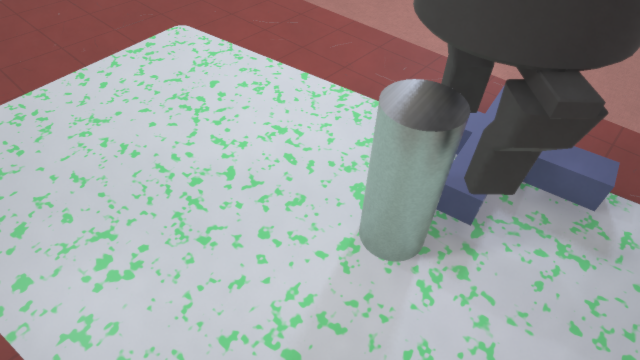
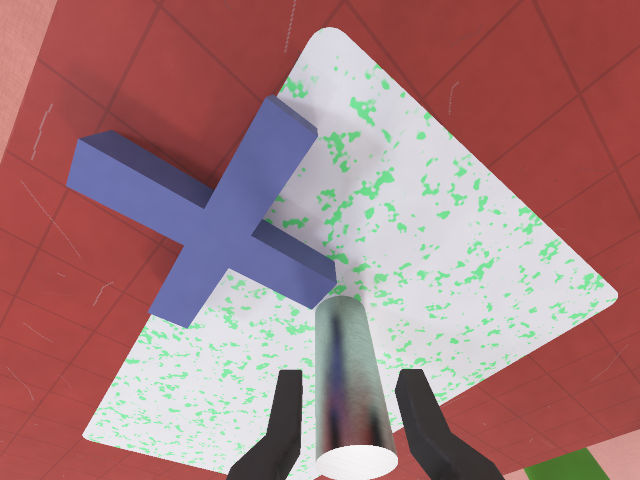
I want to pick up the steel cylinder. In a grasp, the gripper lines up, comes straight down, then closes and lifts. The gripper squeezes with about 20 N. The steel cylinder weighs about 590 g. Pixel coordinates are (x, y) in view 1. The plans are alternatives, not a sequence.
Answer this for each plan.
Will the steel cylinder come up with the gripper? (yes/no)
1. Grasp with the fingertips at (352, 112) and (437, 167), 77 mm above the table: no
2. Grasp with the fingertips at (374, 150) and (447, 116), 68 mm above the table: yes
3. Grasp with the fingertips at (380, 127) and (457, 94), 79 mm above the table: yes
